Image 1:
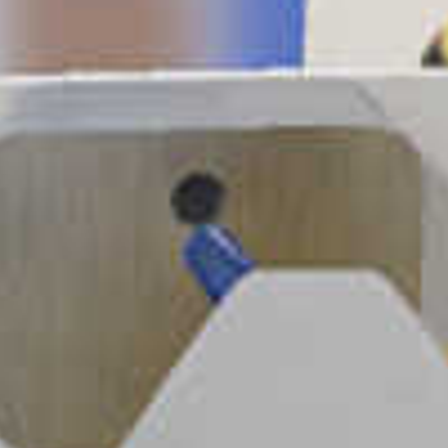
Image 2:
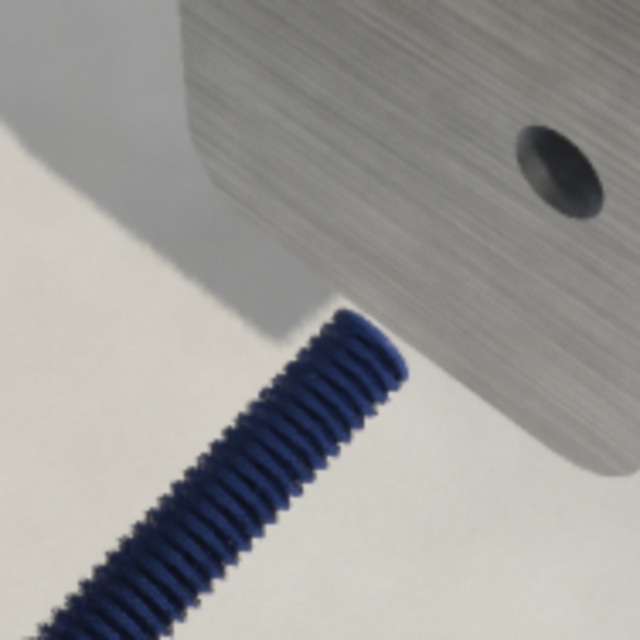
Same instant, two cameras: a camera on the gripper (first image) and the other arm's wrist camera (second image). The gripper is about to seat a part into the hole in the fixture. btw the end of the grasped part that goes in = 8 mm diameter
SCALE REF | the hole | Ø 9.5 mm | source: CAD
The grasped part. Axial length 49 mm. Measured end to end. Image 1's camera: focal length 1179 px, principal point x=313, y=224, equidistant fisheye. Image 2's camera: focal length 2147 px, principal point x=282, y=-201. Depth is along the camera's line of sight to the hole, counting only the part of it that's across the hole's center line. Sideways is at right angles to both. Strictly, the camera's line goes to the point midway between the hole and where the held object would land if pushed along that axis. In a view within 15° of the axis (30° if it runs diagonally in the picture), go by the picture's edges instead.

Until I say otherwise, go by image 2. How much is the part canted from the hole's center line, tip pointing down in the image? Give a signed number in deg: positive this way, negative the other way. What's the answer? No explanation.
-5
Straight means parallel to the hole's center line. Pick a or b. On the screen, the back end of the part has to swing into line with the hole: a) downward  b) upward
b
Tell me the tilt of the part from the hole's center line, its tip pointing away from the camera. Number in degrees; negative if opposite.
-11
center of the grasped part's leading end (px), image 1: x=208, y=249
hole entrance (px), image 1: x=199, y=200
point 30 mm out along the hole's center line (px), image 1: x=206, y=265
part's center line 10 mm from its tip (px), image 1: x=226, y=274
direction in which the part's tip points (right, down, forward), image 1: [-0.32, -0.32, 0.89]
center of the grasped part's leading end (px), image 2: x=374, y=342
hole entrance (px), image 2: x=558, y=172
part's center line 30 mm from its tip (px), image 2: x=102, y=632
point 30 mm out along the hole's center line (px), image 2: x=317, y=389
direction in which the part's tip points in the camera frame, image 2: [0.68, -0.61, 0.41]
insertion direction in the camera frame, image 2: [0.69, -0.46, 0.56]
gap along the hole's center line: 23.5 mm
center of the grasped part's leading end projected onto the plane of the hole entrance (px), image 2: x=558, y=176
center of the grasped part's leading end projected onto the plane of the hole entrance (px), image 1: x=202, y=200
